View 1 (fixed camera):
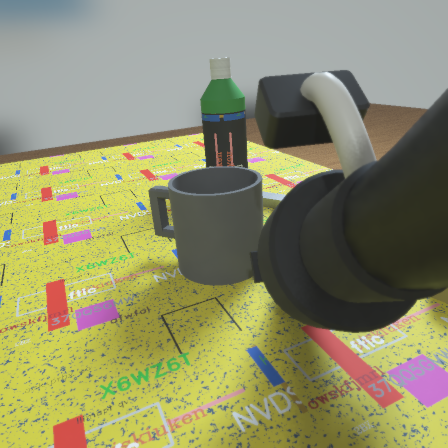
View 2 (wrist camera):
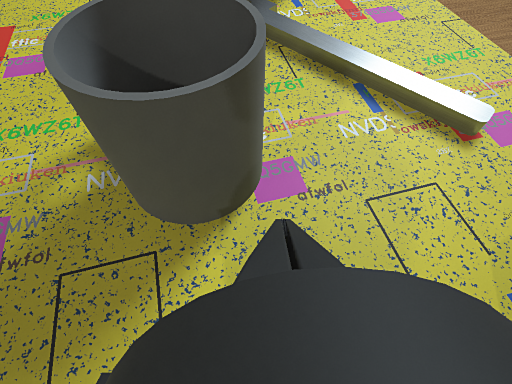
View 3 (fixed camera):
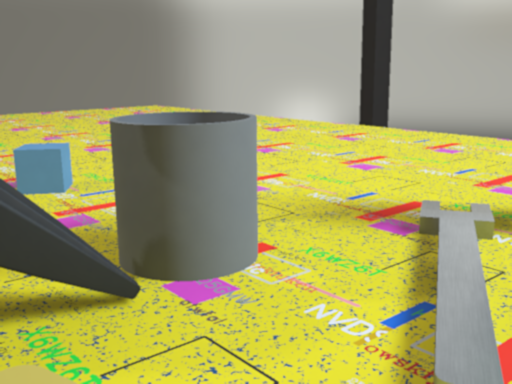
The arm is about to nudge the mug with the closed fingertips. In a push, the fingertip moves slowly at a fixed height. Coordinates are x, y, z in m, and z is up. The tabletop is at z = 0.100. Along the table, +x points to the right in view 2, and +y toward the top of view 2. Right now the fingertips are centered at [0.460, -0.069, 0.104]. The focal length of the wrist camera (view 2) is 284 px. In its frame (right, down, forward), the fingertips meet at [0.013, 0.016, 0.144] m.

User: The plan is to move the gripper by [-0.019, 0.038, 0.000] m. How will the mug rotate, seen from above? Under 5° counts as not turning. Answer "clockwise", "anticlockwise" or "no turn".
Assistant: anticlockwise

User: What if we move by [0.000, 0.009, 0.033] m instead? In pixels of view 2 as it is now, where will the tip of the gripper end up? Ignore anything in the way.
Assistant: [287, 168]

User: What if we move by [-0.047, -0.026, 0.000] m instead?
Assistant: [183, 275]

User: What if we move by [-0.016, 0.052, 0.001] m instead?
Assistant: [252, 145]

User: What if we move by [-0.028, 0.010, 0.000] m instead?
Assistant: [228, 207]

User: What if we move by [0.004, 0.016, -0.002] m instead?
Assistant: [288, 199]
